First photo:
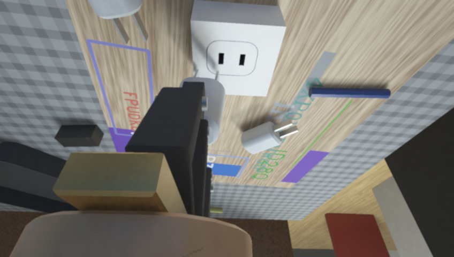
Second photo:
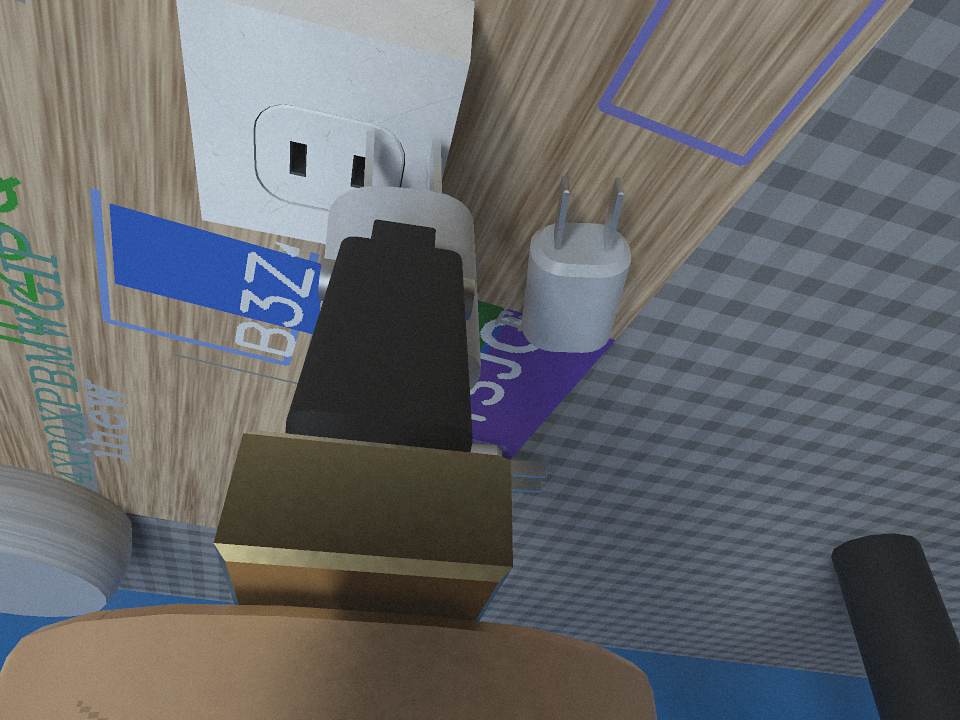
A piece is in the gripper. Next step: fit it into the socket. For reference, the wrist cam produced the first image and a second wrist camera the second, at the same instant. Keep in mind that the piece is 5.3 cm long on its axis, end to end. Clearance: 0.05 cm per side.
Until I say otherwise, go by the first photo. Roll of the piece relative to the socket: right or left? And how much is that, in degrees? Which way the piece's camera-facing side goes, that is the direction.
left, 3°
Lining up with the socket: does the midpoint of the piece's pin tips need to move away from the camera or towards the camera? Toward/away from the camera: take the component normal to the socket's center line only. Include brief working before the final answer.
The first photo: leading end at [207, 74], socket at [231, 59]
The second photo: leading end at [402, 145], socket at [329, 166]
Let g be the gap along the axis, d the offset away from the first photo's camera, and s the offset to the right in the first photo
s ≈ -14.3 mm
In the first photo it looks 8.4 mm out along the axis: 0.58 g + 0.81 d + 0.07 s = 8.4
In the second photo it looks -8.4 mm out along the axis: 0.62 g - 0.77 d + 0.14 s = -8.4
Solving: g = 2.2 mm, d = 10.1 mm
Answer: towards
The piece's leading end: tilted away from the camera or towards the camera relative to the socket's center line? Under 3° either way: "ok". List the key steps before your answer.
Leading end at [207, 74]
10 mm back along its center line: [205, 82]
If it were straight, that would be at [207, 85]
The difference has a component of 1.9 px towards the camera
At about 1.28 px/mm, that's 1.9 / 1.28 = 1.5 mm
Its back end leans asin(1.5 / 10) = 9° that way, so its leading end points away from the camera
Answer: away
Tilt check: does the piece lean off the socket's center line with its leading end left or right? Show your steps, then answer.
Leading end at [207, 74]
10 mm back along its center line: [205, 82]
If it were straight, that would be at [207, 85]
The difference has a component of 1.8 px left
At about 1.68 px/mm, that's 1.8 / 1.68 = 1.1 mm
Its back end leans asin(1.1 / 10) = 6° that way, so its leading end points right
Answer: right
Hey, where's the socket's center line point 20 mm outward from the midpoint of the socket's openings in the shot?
[232, 81]
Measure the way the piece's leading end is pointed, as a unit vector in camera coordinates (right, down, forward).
[0.09, -0.69, 0.72]
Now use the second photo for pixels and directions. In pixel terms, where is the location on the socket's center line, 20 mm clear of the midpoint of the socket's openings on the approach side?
[311, 230]
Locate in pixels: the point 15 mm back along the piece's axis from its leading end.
[401, 203]
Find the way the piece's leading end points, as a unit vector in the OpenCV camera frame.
[-0.04, -0.88, 0.48]
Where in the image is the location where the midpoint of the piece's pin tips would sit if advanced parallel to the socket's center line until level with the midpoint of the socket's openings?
[403, 138]
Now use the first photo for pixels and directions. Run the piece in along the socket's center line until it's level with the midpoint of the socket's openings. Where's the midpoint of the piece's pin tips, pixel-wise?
[208, 72]
